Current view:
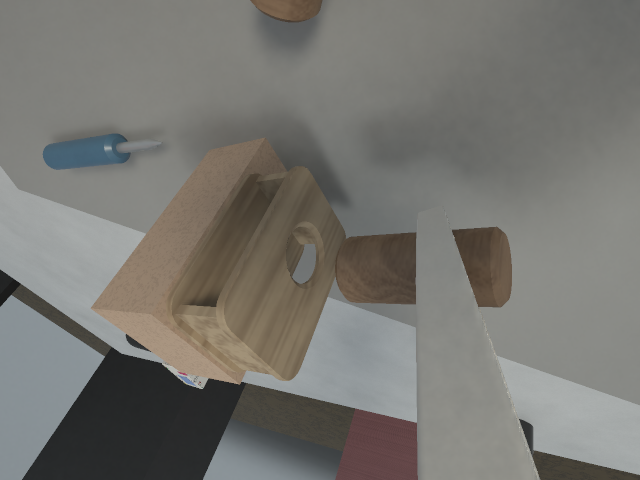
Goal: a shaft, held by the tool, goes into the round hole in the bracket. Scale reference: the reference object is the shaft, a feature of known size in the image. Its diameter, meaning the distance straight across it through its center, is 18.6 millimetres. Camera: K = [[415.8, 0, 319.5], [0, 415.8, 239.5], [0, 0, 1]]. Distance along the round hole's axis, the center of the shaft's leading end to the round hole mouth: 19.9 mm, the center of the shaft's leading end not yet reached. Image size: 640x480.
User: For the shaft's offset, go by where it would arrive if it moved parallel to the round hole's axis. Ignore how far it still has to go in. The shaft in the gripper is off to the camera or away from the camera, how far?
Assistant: To the camera, 7 mm.

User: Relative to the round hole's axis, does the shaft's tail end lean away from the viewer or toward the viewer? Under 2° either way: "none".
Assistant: none

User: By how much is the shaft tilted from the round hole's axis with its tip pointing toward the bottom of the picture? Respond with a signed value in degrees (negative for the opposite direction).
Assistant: 1

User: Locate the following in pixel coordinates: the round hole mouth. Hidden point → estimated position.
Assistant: (306, 255)

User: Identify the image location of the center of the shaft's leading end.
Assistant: (349, 269)

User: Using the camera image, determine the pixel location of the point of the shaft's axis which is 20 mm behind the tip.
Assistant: (417, 268)

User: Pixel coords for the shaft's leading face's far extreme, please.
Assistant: (362, 268)

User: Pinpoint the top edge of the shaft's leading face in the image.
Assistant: (348, 242)

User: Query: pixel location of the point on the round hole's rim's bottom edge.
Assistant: (306, 283)

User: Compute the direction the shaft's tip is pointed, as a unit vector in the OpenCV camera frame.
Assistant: [-0.83, 0.06, 0.56]

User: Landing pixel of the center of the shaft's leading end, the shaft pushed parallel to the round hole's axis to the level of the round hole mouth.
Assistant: (293, 269)

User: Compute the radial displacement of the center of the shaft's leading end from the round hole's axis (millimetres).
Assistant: 9
